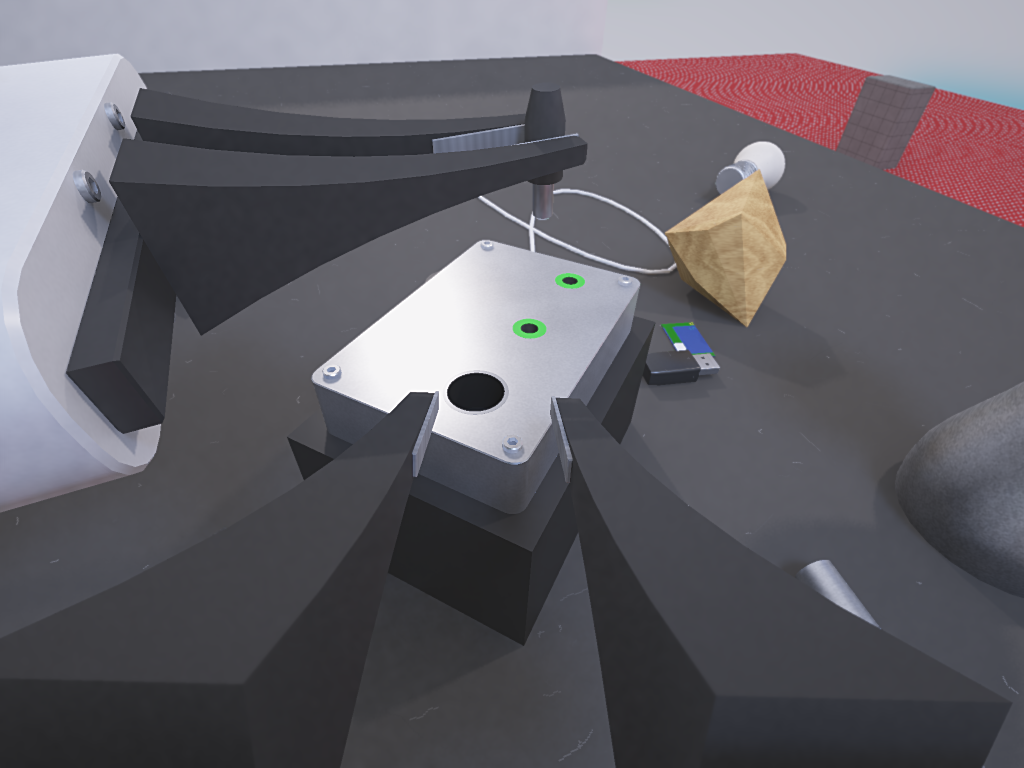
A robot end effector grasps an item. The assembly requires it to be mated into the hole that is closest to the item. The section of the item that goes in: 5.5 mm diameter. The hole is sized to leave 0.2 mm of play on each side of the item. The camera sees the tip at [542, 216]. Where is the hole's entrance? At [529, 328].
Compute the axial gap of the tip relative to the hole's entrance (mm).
39.4 mm
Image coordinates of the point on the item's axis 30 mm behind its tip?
[545, 94]
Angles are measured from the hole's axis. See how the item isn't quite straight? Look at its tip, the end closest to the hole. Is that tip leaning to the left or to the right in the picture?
Right
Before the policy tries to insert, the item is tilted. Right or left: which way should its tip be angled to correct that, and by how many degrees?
Left, 2 degrees
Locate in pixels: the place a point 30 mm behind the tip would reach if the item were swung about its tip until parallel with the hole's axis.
[550, 91]
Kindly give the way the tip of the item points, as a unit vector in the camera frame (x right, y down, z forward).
[0.02, 0.69, 0.72]
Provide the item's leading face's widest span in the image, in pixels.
14 px
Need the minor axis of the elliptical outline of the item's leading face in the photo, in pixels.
7 px
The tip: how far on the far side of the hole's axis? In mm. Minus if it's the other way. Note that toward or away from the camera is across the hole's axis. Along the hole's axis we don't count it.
-3.5
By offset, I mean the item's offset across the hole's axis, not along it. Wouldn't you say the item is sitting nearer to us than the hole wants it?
Yes
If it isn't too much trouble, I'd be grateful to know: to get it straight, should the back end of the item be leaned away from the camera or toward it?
Away
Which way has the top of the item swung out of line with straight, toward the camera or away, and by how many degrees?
Toward the camera, 5°
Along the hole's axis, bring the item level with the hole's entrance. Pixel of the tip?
[535, 335]
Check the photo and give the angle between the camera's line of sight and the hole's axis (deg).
55°
